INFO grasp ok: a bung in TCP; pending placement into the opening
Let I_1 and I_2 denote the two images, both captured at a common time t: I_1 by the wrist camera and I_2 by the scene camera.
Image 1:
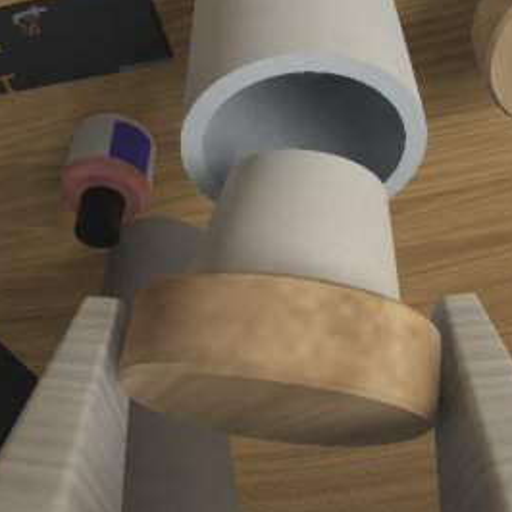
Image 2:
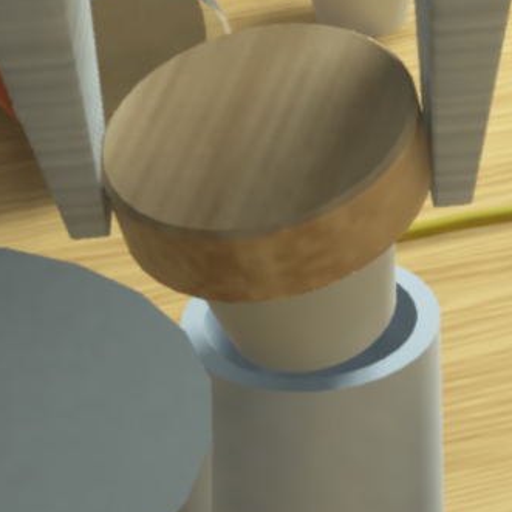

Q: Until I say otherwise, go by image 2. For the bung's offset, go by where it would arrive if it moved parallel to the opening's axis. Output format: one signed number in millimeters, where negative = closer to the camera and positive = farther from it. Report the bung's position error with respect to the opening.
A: -5.3
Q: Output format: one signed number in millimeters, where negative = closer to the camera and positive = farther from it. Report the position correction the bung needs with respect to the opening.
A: 5.3
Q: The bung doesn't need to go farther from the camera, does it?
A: Yes, it does.
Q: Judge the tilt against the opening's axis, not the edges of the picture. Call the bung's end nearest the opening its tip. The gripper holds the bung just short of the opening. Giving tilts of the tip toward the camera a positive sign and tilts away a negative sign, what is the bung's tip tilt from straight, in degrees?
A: -12°
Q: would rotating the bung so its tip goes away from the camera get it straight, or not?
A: no
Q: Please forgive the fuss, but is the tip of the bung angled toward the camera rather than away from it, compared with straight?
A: No
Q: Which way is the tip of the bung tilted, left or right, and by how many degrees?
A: Right, 9 degrees
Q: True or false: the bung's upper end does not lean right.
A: true
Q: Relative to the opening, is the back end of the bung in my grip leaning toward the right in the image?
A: No
